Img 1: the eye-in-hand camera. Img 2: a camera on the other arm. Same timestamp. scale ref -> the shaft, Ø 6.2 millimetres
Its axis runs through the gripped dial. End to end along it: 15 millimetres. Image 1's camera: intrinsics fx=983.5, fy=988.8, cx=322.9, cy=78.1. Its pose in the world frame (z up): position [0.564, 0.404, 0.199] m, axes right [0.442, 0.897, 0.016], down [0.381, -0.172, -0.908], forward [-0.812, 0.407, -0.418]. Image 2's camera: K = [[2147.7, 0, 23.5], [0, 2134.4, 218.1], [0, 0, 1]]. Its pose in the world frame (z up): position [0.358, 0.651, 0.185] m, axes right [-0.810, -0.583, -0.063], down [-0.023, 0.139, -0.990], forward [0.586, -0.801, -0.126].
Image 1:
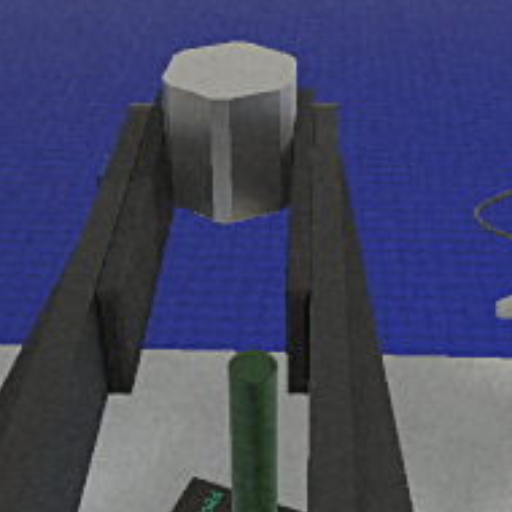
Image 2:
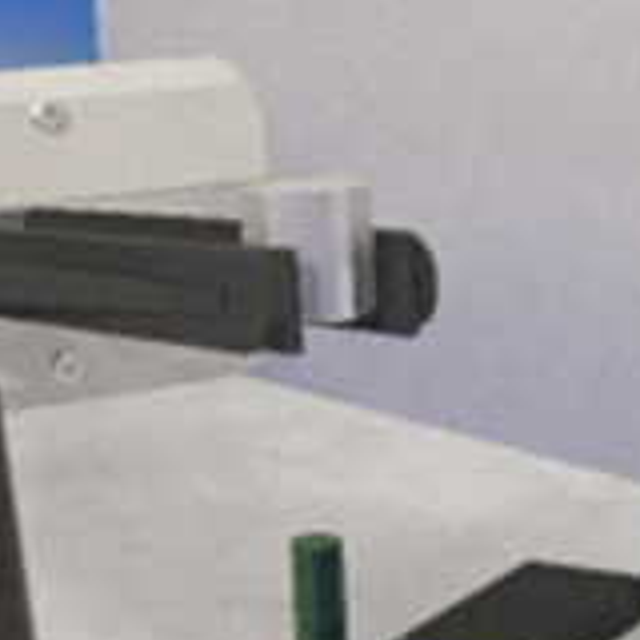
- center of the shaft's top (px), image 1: (252, 366)
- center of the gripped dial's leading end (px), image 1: (233, 188)
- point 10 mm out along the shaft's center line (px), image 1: (251, 300)
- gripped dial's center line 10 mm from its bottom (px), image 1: (231, 108)
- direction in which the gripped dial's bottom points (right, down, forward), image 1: [-0.02, 0.91, 0.42]
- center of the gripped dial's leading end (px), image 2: (311, 312)
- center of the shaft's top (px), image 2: (316, 540)
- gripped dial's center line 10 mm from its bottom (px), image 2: (307, 225)
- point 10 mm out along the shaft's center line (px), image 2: (312, 455)
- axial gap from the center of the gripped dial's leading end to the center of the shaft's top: 26.3 mm
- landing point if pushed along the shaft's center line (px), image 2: (321, 535)
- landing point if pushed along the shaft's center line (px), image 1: (238, 373)
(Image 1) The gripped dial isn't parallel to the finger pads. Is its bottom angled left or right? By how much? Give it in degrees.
left, 1 degree
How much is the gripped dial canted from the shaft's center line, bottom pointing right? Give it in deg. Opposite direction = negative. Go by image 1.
0
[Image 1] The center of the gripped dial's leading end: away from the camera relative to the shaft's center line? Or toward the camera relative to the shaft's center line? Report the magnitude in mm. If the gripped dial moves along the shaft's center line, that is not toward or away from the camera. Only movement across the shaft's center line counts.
toward, 1.1 mm
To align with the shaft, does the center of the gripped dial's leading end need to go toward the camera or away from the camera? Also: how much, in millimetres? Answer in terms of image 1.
away, 1.1 mm
